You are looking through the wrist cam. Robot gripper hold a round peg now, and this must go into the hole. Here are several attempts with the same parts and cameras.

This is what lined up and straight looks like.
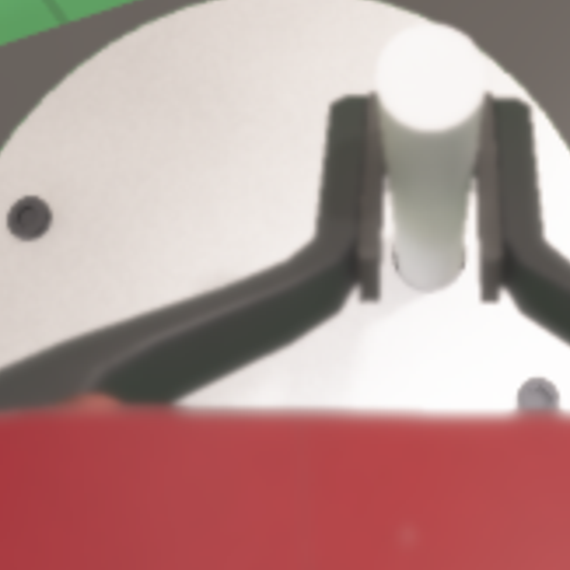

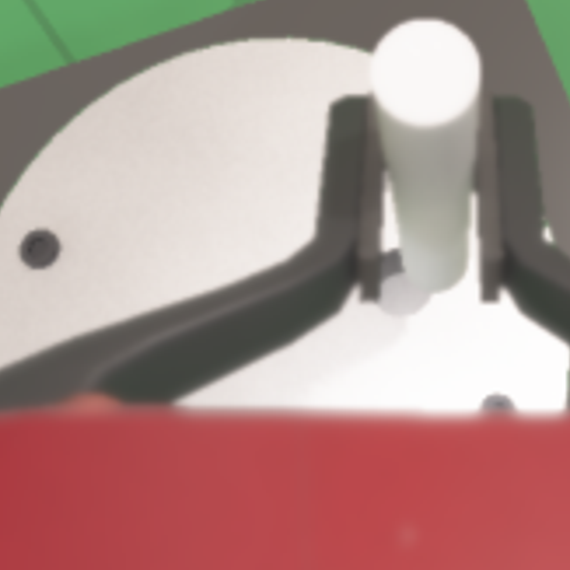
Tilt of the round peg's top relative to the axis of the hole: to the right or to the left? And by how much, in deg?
Left, 1 deg
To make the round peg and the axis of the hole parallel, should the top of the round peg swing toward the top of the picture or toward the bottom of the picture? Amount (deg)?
Down, 1 deg
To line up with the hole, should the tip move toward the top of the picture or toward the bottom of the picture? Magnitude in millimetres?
Up, 0.5 mm
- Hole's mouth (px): [401, 281]

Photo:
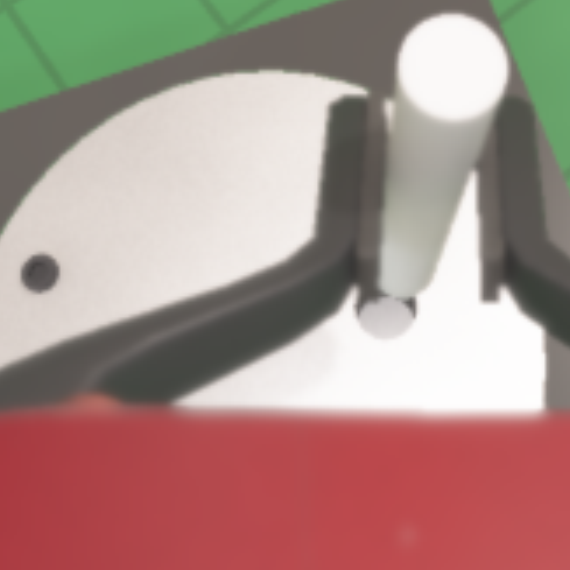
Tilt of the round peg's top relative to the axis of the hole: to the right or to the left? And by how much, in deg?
Right, 2 deg
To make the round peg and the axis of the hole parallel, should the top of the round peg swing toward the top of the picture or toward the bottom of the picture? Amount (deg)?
Down, 1 deg
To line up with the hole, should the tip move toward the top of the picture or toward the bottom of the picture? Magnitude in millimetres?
Down, 0.1 mm
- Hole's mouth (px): [386, 306]

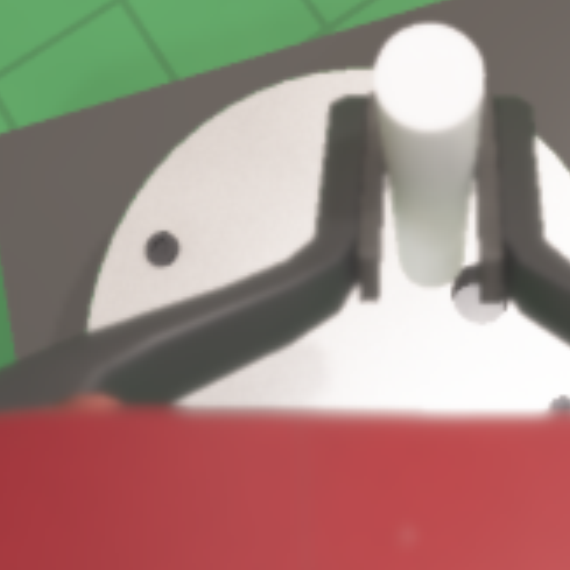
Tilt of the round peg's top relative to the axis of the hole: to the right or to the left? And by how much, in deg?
0 deg
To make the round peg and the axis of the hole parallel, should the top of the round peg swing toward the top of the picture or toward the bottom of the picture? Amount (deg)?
0 deg
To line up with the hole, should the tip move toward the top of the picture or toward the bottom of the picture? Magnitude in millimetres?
Up, 2.3 mm
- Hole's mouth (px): [480, 293]

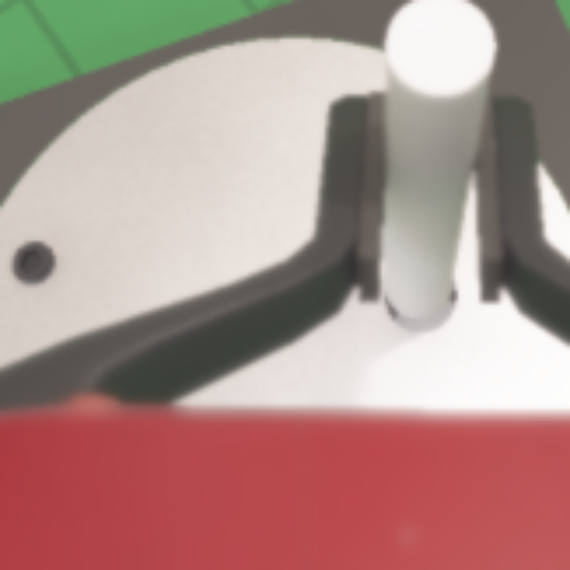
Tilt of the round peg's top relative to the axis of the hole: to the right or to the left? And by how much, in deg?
Right, 4 deg
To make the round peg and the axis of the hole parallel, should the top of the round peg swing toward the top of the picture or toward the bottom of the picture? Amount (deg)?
Down, 2 deg
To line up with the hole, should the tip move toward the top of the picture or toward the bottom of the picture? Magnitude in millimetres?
0.0 mm
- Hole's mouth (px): [420, 294]

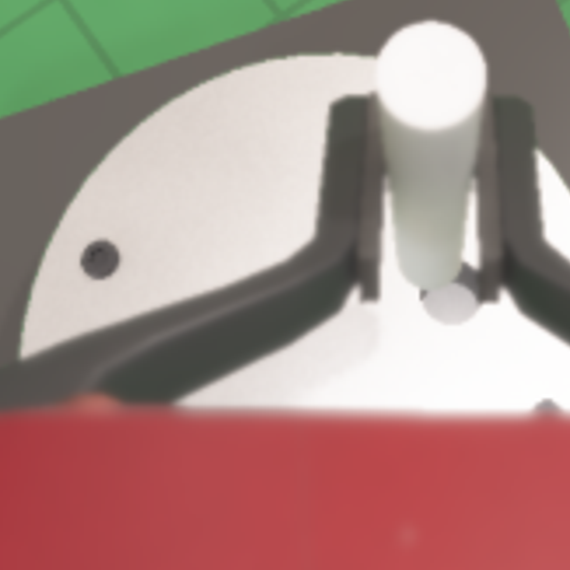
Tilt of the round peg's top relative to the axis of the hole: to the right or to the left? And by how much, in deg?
0 deg
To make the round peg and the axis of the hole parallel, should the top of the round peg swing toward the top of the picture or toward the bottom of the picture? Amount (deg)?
0 deg
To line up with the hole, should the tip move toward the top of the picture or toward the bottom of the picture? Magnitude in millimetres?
Up, 0.1 mm
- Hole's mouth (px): [451, 291]

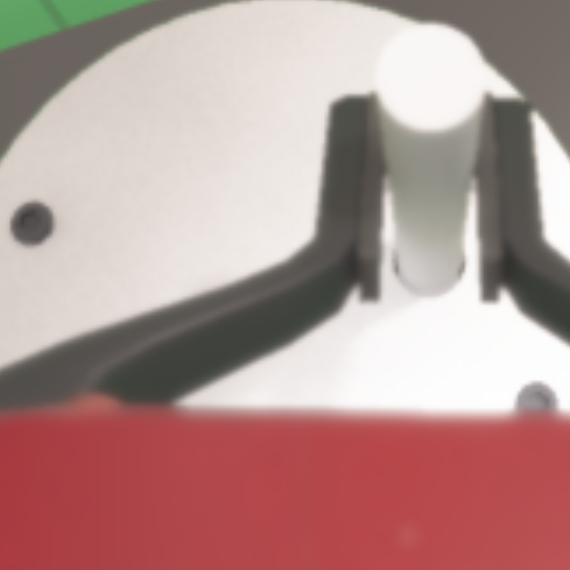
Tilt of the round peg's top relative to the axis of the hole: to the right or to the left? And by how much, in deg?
Left, 1 deg
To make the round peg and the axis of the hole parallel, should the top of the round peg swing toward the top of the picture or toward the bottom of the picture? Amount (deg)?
0 deg
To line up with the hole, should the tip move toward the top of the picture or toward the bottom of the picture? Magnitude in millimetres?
Down, 0.3 mm
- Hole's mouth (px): [429, 259]

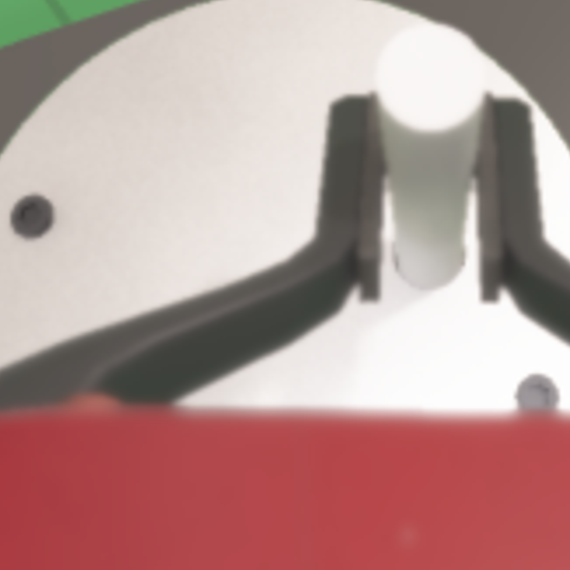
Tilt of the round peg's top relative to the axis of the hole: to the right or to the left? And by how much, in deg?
0 deg
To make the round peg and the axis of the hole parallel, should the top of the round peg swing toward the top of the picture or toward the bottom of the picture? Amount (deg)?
0 deg
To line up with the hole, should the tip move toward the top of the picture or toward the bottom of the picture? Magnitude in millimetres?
Up, 0.4 mm
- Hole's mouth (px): [429, 252]
